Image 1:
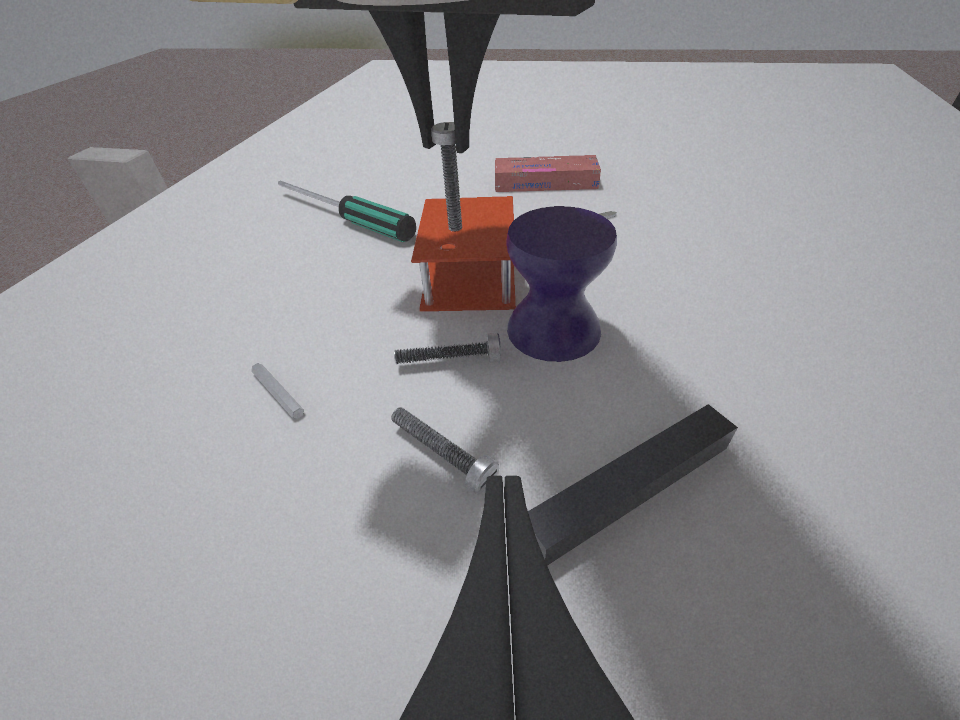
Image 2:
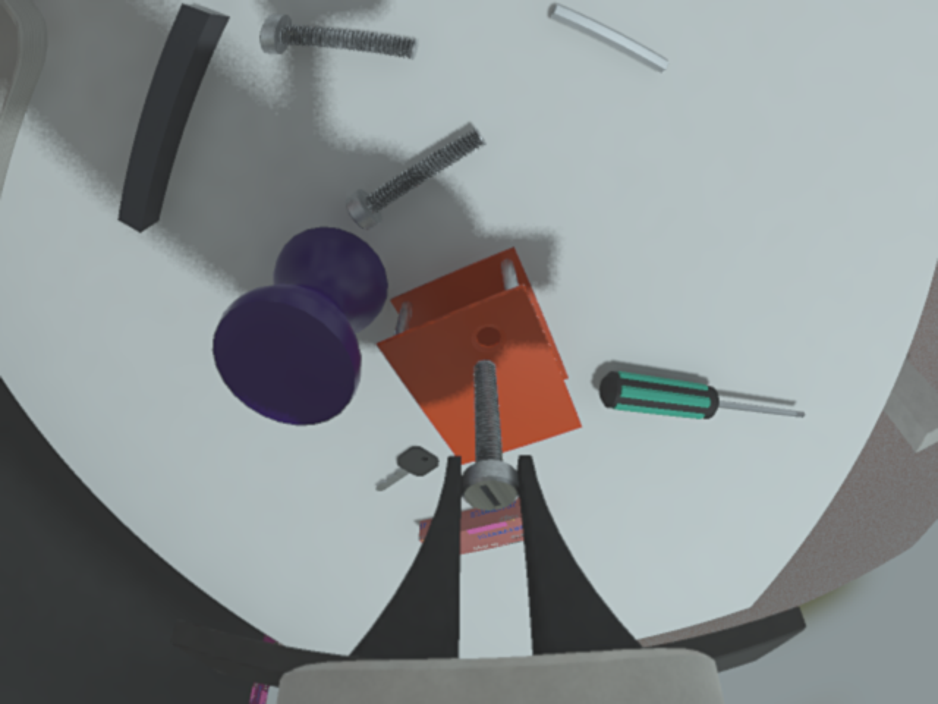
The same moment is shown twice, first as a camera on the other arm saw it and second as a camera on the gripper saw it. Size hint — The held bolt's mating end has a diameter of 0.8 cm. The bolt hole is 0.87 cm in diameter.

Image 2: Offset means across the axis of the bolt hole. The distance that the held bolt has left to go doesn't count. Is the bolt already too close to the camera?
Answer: No
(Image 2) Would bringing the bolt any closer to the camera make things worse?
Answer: No
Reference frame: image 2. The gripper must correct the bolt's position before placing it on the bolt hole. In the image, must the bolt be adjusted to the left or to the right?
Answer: To the right
